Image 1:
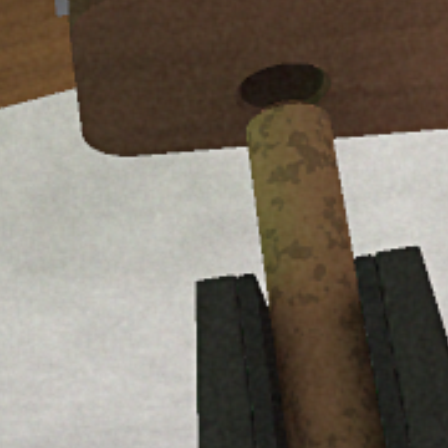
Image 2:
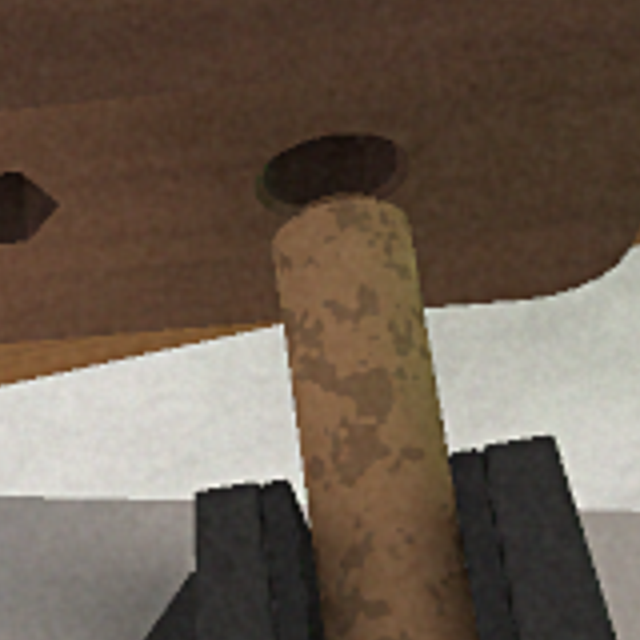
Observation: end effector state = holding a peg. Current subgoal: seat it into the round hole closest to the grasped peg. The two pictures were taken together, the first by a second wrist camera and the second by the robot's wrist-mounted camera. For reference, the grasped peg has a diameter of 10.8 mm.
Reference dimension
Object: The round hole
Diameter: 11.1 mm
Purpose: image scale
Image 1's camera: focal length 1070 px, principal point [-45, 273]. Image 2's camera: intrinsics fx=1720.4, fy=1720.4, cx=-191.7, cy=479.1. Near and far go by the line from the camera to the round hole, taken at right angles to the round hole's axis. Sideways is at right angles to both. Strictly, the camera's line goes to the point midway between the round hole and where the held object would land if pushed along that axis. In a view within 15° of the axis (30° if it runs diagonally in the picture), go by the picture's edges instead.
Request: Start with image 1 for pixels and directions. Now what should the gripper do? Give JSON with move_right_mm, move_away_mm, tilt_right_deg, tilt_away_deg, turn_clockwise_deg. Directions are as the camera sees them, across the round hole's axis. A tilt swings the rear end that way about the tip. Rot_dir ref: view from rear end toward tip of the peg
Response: {"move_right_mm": 0.0, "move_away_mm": 0.0, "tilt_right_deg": 0, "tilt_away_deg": 0, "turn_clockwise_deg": 0}
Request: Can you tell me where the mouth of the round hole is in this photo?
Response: [282, 90]
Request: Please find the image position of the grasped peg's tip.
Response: [285, 115]
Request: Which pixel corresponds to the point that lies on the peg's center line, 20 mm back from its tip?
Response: [306, 248]
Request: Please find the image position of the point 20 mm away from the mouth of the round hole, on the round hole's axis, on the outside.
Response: [302, 221]
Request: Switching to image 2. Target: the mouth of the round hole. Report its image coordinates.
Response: [331, 178]
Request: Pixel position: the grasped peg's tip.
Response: [337, 218]
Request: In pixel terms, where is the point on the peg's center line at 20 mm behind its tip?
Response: [370, 433]
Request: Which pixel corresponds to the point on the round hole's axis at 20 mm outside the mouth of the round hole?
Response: [363, 388]
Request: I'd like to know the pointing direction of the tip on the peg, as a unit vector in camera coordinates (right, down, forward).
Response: [0.00, -0.91, 0.42]
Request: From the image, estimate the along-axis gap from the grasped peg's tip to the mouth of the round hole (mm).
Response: 3.9
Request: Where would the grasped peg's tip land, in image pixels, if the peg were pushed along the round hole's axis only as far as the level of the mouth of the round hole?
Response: [331, 178]
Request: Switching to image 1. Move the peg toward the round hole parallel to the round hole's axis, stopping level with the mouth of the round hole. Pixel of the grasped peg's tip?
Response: [281, 90]
